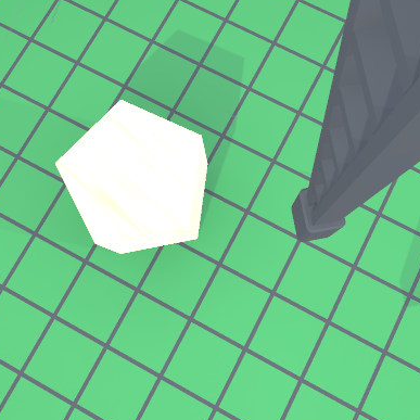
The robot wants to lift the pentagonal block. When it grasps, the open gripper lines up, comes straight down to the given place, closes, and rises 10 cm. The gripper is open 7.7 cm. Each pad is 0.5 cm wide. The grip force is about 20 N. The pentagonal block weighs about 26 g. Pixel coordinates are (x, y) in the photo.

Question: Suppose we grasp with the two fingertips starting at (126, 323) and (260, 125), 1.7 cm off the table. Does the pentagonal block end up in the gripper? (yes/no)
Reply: no
